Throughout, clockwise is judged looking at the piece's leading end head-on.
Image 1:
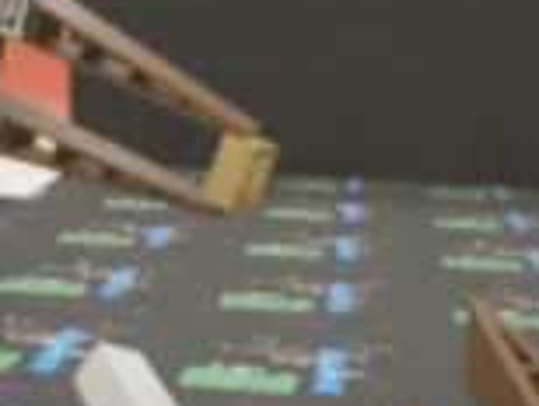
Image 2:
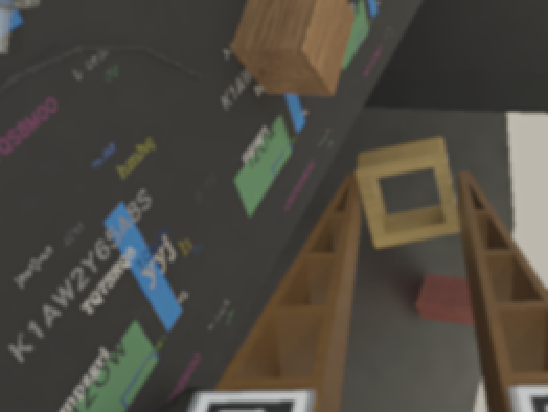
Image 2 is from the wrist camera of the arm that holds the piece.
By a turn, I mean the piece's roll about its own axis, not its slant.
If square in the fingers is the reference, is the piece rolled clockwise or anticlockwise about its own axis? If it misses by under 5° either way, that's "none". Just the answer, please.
Clockwise
